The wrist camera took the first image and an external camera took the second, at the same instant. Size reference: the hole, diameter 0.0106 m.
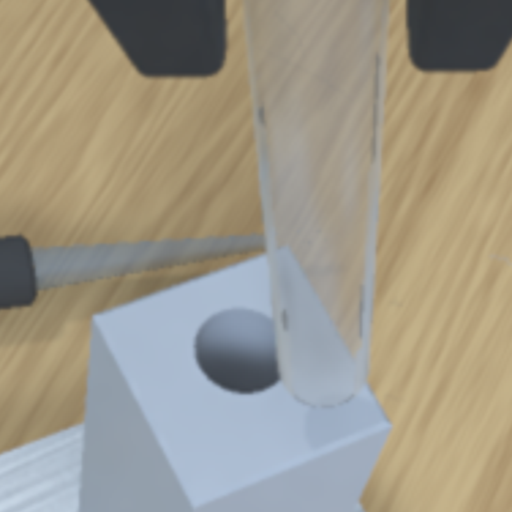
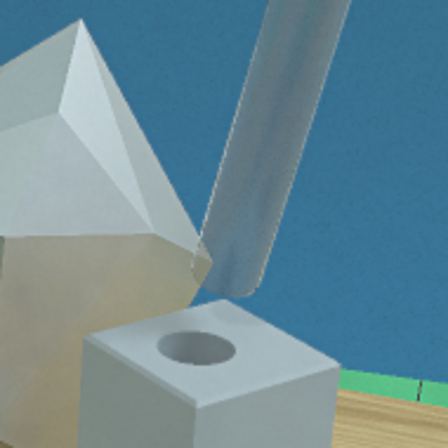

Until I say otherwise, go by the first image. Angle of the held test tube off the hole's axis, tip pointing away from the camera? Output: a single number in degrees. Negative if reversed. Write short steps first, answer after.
Tip at (323, 367)
50 mm back along its center line: (318, 120)
If it were straight, that would be at (435, 45)
The difference has a component of 95.3 px closer to the camera
At about 10.57 px/mm, that's 95.3 / 10.57 = 9.0 mm
Its back end leans asin(9.0 / 50) = 10° that way, so its tip points farther from the camera
Final answer: 10
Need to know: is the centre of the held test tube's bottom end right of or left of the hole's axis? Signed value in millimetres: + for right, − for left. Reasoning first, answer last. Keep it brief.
Tip at (323, 367), hole at (242, 350)
Gap along the axis ≈ 6.4 mm
Pushed straight in, it lands at (313, 396)
Its miss has a component of 81.2 px right
Scale that way ≈ 9.26 px/mm
Offset = 81.2 / 9.26 = 8.8 mm
Final answer: 8.8
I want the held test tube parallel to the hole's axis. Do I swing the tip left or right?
Left
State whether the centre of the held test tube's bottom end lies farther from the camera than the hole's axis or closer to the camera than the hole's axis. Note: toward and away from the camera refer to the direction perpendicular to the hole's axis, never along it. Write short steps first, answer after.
The first image: tip at (323, 367), hole at (242, 350)
The second image: tip at (223, 279), hole at (196, 347)
Let g be the gap along the axis, d the offset away from the first image's camera, and s the offset to the right in the first image
s ≈ 8.8 mm
In the first image it looks 0.5 mm out along the axis: 0.51 g + 0.86 d - 0.04 s = 0.5
In the second image it looks 9.5 mm out along the axis: 0.91 g + 0.01 d + 0.42 s = 9.5
Solving: g = 6.4 mm, d = -2.8 mm
Final answer: Closer
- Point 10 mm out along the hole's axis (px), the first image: (254, 302)
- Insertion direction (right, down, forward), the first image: [-0.17, 0.39, 0.91]
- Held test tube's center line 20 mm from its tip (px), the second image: (263, 150)
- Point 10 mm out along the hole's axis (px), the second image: (201, 278)
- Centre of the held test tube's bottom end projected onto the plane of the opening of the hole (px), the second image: (220, 322)
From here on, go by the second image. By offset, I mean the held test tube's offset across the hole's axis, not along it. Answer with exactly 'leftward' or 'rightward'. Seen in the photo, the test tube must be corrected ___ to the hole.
leftward
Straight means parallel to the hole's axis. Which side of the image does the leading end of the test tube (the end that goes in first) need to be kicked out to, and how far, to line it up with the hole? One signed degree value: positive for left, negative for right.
-10°
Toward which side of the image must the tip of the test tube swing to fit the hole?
Right
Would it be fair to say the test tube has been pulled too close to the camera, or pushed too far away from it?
pushed
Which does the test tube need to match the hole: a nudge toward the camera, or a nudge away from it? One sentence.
It needs a nudge toward the camera.
